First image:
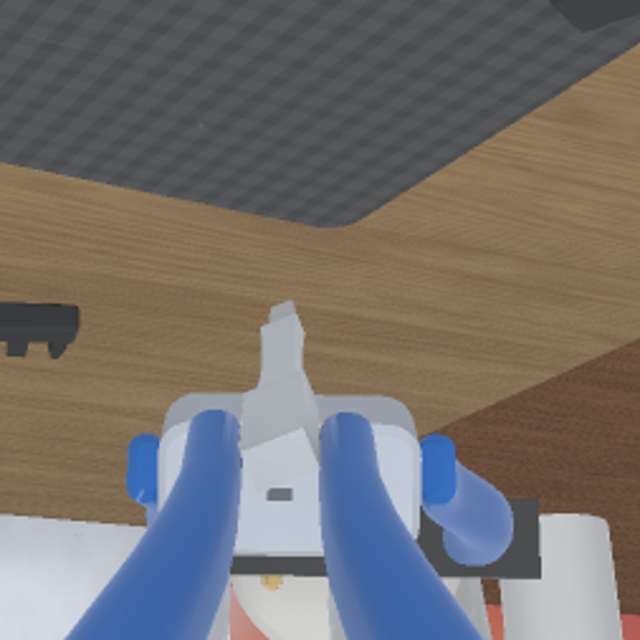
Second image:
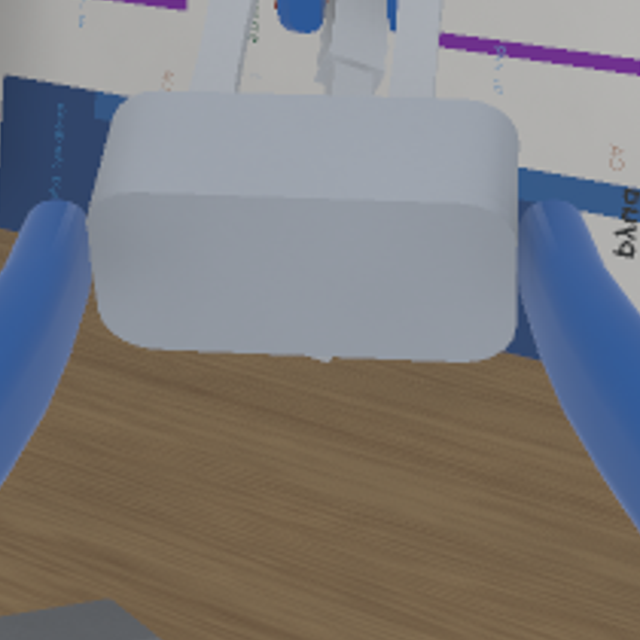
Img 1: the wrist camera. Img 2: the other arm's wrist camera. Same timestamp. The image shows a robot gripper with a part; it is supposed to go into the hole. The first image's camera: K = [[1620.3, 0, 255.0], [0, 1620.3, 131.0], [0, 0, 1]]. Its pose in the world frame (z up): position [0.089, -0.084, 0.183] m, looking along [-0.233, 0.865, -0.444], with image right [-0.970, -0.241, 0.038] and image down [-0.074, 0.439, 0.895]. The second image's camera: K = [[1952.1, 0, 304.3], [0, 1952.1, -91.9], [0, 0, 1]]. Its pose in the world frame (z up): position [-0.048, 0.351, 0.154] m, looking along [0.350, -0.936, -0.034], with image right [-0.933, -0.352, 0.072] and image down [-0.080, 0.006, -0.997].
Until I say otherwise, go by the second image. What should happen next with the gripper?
Turn the part 23.1 degrees clockwise, as seen from its back end. Move the part 0.0043 m to the left and 0.0300 m toward the viewer. Then push it straight in.
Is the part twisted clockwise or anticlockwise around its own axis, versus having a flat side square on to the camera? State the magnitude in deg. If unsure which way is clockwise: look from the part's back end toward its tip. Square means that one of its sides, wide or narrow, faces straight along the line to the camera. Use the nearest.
Unclear from this view: somewhere between 6.0 degrees clockwise and 23.0 degrees anticlockwise. I'd look again from closer, or from another side.
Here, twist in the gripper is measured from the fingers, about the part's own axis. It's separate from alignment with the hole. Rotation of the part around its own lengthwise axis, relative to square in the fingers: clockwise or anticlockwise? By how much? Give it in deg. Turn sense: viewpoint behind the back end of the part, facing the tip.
23.1 degrees anticlockwise
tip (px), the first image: (282, 308)
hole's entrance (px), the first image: (279, 494)
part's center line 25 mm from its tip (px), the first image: (282, 351)
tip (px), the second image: (317, 354)
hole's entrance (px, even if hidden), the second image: (302, 163)
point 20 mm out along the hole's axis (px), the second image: (320, 40)
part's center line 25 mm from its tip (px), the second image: (335, 199)
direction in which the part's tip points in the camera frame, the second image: [-0.09, 0.58, -0.81]
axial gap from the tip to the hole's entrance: 0.0008 m
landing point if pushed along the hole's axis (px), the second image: (316, 359)
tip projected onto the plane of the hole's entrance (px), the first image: (282, 306)
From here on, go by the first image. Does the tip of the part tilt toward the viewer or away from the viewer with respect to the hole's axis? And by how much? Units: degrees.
0.4 degrees away
